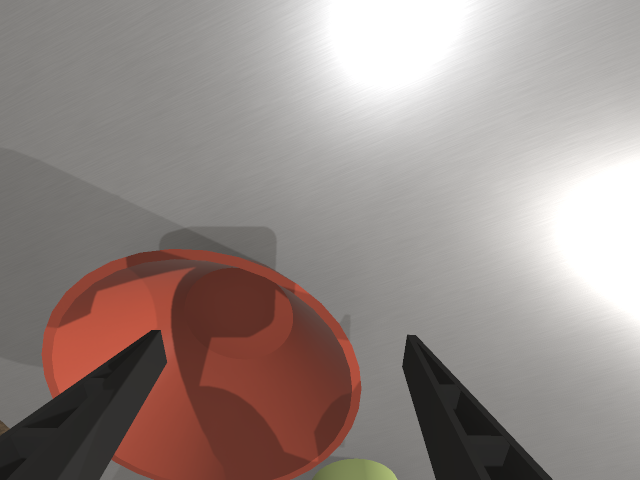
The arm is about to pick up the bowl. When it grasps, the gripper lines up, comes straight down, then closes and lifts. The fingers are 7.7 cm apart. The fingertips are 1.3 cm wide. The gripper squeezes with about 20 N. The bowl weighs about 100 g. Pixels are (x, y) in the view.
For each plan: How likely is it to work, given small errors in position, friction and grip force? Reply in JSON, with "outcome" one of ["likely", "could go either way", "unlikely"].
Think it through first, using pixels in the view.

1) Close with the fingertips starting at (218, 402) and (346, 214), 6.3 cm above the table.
Way in: clear.
Between the pads: nothing. They close 1.1 cm short of it.
Answer: {"outcome": "unlikely"}
